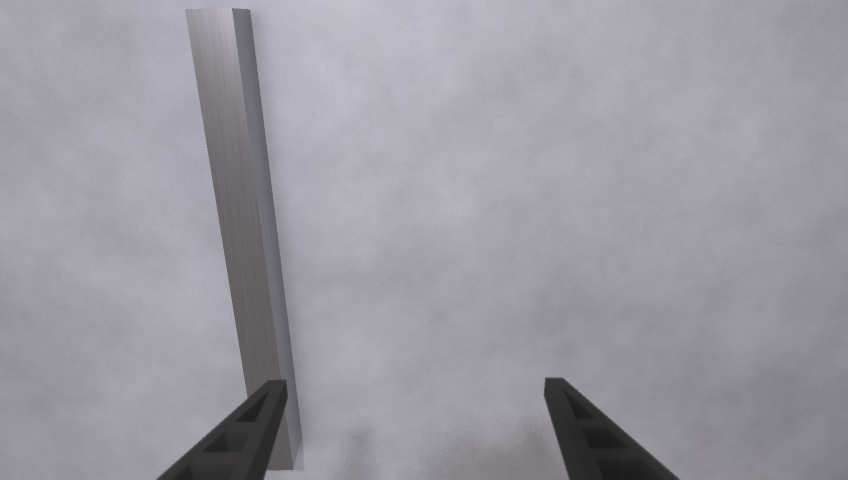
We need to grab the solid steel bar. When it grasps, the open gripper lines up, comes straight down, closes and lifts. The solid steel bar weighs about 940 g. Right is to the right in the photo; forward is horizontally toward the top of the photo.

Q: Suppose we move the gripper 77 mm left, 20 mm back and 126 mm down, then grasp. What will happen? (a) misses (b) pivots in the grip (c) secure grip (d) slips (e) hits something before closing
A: c

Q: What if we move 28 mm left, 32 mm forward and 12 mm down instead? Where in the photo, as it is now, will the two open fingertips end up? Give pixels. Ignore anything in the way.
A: (181, 261) and (440, 260)

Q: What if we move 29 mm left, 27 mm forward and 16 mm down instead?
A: (188, 272) and (438, 271)

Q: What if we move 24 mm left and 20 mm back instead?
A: (209, 447) and (456, 445)

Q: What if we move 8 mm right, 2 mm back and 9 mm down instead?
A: (323, 373) and (564, 372)
